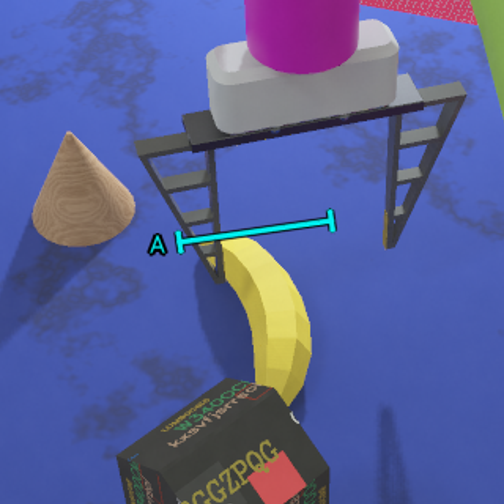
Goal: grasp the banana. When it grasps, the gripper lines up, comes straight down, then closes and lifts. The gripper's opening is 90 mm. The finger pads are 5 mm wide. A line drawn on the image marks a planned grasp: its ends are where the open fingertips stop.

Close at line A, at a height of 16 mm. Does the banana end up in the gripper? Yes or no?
No
